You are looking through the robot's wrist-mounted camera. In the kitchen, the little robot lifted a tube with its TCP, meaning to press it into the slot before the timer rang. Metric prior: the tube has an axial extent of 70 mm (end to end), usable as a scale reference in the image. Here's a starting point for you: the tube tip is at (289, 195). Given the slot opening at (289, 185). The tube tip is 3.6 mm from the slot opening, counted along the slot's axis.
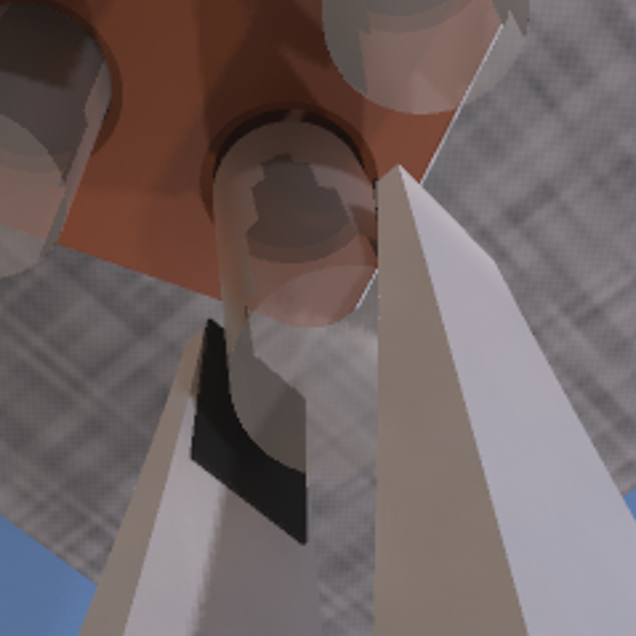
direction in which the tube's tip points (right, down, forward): [-0.13, -0.35, 0.93]
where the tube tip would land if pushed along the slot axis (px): (289, 185)
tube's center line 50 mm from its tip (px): (324, 306)
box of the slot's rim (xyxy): [212, 113, 366, 253]
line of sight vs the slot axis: 25 degrees
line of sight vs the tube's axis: 17 degrees
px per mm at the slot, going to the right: 6.1

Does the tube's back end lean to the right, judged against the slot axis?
yes

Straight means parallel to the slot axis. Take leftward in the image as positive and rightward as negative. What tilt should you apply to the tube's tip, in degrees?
-5°
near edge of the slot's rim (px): (290, 113)

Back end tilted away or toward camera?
toward

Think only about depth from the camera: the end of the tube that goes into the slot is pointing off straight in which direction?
Away from the camera
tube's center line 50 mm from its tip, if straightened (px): (286, 369)
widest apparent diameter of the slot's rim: 154 px
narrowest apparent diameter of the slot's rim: 139 px
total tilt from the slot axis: 11 degrees
